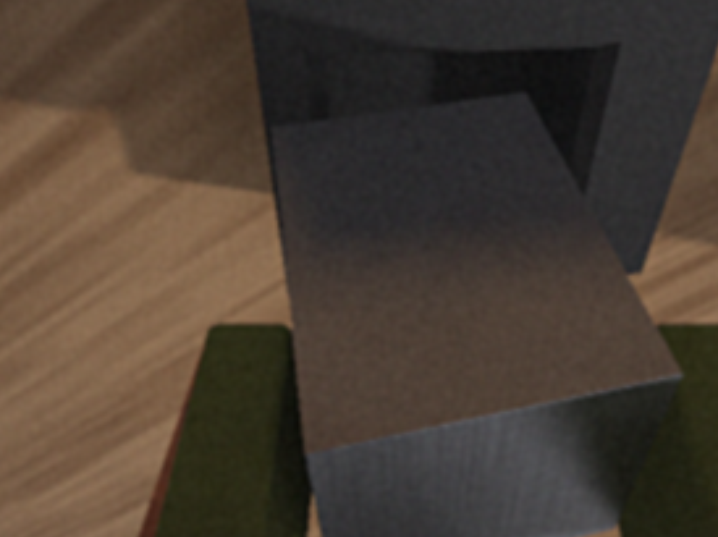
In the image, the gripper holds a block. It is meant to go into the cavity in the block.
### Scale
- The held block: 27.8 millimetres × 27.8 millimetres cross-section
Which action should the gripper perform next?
Tilt the block's tail end 8 deg to the left, pivoting on its leading end. Move the block 7.1 mm to the right. Then push it straight in.
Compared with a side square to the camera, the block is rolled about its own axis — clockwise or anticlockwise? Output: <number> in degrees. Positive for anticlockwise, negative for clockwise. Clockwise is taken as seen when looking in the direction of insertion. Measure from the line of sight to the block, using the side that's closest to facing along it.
-11
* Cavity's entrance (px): (456, 163)
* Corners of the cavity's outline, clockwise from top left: (323, 65), (600, 56), (560, 240), (336, 252)
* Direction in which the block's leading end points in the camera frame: [-0.21, -0.61, 0.76]
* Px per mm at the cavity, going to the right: 8.0
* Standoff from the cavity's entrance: 5.7 mm
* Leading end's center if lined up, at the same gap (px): (462, 195)
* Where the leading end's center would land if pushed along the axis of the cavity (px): (399, 166)
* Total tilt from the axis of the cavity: 8 deg
